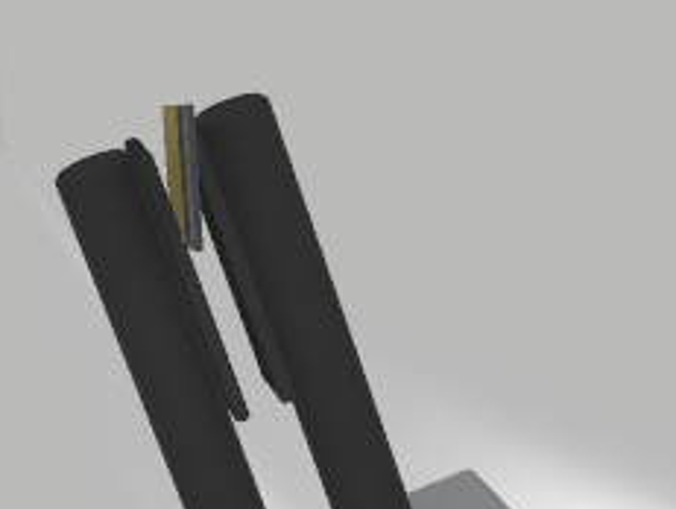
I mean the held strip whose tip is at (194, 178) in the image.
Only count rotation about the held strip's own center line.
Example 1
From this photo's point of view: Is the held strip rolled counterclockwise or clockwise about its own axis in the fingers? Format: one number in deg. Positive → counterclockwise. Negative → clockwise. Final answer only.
-18
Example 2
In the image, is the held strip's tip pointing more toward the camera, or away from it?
Toward
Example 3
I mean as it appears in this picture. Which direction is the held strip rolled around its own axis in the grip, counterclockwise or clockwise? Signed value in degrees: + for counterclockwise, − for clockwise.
-18
